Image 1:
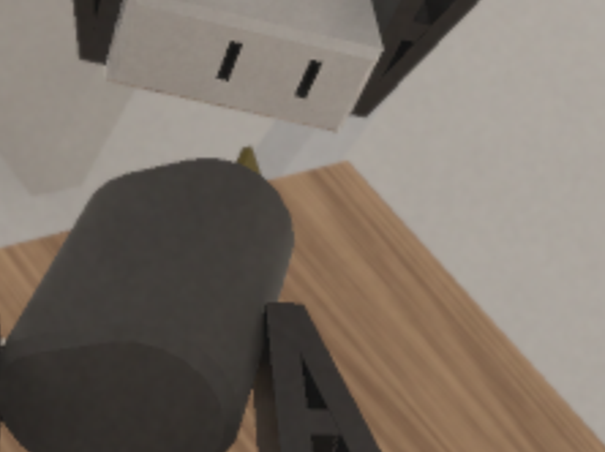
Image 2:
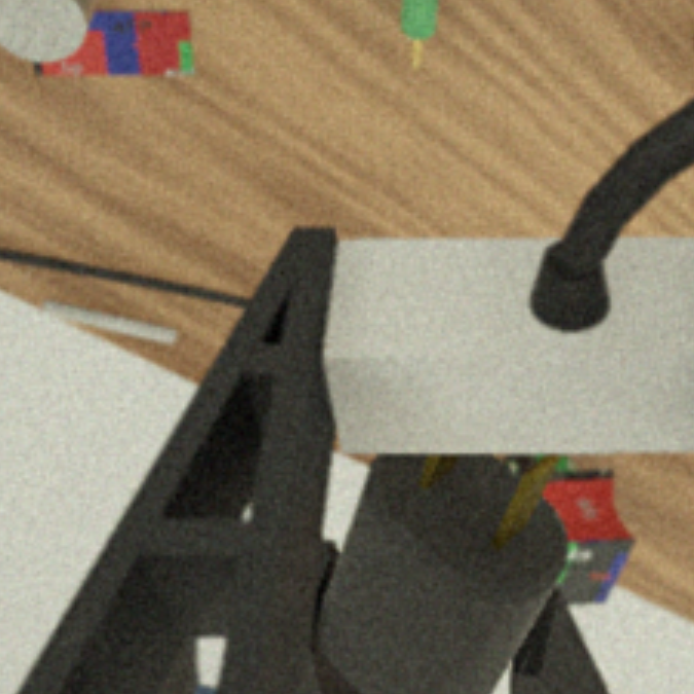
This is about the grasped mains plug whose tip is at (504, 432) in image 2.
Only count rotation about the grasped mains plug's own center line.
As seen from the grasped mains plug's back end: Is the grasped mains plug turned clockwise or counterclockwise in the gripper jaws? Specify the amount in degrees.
23 degrees counterclockwise

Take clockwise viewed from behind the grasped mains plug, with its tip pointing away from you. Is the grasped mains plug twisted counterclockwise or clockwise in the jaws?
counterclockwise
